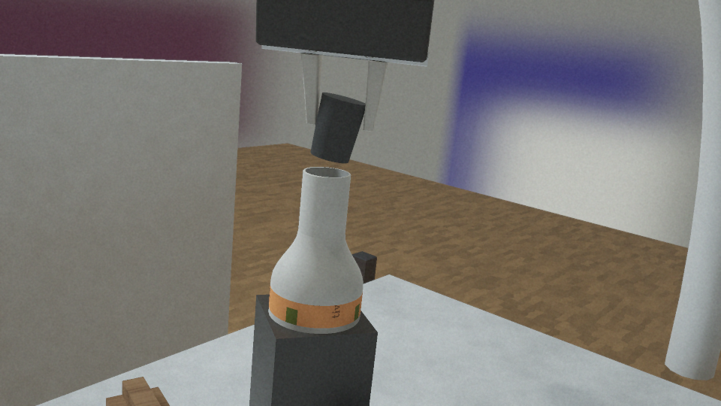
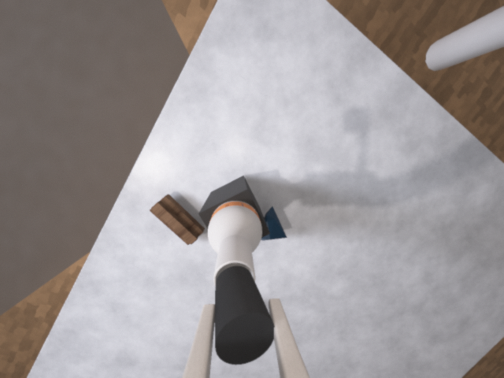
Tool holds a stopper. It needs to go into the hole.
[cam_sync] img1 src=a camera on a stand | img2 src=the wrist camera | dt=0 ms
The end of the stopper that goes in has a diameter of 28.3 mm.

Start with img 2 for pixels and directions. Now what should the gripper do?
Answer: Swing the stopper's tail end 9.1° left, pivoting on its leading end. Move the stopper 5.1 mm to the far side. Then push it straight in.

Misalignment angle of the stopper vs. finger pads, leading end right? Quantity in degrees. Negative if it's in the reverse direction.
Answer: -9.2

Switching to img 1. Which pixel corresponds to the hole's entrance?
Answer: (327, 172)

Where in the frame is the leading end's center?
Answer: (329, 157)

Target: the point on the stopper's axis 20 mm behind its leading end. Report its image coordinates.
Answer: (337, 127)

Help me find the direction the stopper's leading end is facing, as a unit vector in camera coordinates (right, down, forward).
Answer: [-0.26, 0.93, 0.25]

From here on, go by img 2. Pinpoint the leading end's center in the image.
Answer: (234, 282)

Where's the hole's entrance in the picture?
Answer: (234, 279)

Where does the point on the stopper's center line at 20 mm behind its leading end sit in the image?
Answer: (239, 306)

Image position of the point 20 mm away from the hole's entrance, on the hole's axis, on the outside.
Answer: (234, 301)

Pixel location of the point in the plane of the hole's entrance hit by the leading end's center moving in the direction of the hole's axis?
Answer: (234, 273)

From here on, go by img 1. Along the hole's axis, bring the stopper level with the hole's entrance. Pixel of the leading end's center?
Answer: (328, 170)
